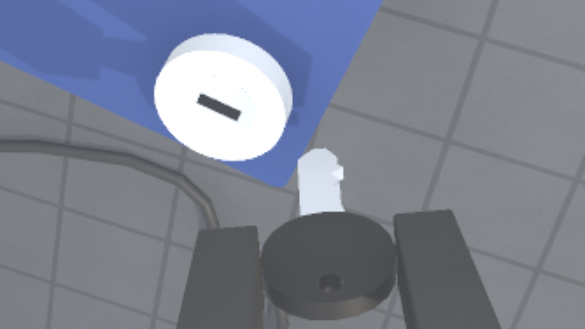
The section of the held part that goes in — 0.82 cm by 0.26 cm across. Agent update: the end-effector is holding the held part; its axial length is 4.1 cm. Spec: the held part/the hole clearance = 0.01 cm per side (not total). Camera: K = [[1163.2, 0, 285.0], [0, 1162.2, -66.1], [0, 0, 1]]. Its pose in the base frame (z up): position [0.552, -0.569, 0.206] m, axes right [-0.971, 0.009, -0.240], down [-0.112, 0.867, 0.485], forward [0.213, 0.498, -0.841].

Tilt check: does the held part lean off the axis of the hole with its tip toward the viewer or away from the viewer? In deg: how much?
Away, 10 degrees
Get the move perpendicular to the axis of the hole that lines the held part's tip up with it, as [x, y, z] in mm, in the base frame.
[19.7, -6.4, 0.0]
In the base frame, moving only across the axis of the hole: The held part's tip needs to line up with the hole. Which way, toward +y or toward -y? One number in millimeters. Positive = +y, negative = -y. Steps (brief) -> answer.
Move to the right ≈ -20.7 mm, along [-0.95, 0.31, 0.00]
Move away from the viewer ≈ -0.1 mm, along [0.31, 0.95, 0.00]
y: -20.7 × 0.31 + -0.1 × 0.95 = -6.5 mm
So: -6.5
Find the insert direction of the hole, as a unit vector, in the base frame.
[0.00, 0.00, -1.00]
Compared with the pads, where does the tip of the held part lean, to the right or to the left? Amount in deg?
0 degrees
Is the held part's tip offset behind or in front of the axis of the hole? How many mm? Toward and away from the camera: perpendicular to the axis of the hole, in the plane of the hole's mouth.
Behind, 0.1 mm
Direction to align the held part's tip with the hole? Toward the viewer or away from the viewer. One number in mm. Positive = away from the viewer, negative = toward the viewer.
-0.1
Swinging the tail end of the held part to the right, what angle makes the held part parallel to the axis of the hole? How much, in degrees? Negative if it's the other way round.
-13
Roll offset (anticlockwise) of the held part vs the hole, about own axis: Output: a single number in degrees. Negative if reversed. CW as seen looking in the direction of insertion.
26
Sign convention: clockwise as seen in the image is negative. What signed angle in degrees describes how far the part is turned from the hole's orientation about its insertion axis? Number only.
26
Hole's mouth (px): [219, 107]
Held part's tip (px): [319, 154]
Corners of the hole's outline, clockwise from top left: [200, 92], [241, 111], [237, 121], [196, 102]
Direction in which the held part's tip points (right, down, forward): [-0.02, -0.42, 0.91]
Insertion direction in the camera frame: [0.24, -0.48, 0.84]
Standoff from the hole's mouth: 1.5 mm
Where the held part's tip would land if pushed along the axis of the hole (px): [321, 149]
